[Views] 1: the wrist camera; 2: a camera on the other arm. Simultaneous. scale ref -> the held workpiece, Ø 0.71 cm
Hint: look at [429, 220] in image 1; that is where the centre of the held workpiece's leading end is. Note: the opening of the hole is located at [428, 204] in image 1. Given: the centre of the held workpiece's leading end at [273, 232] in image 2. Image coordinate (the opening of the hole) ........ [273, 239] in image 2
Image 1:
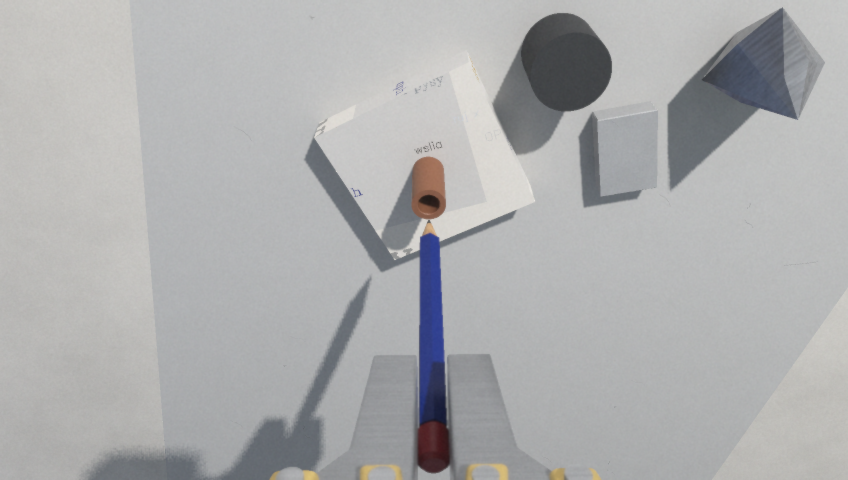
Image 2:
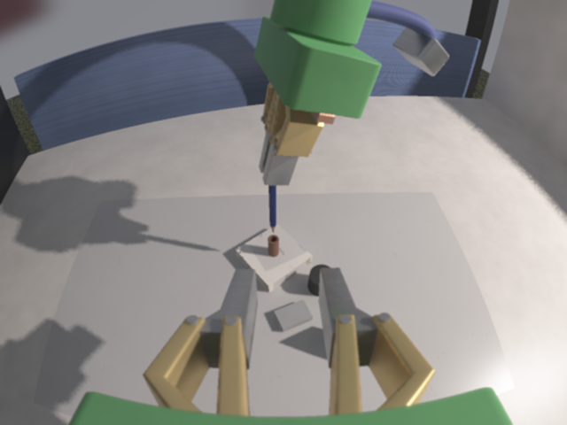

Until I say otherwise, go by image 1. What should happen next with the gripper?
It's lined up and straight, so push it straight in.
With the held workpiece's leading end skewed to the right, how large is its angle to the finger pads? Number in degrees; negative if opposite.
0
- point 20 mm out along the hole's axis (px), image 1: [429, 236]
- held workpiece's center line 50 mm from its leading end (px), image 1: [430, 321]
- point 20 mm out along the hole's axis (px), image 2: [273, 226]
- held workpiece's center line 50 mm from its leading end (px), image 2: [272, 198]
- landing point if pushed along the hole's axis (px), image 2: [273, 239]
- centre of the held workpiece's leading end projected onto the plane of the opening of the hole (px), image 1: [428, 204]
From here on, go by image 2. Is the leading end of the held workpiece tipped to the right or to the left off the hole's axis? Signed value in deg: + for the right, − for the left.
0
